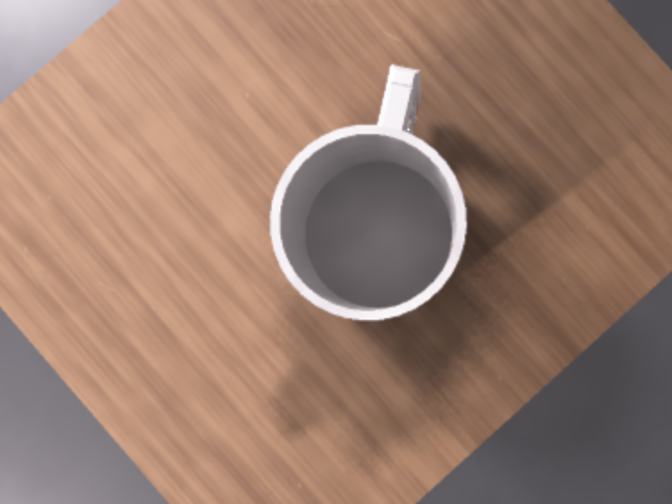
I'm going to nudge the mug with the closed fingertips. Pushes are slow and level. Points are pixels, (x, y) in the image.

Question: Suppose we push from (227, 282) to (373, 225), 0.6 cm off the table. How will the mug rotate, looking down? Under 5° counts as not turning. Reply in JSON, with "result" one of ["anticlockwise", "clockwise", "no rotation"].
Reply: {"result": "no rotation"}
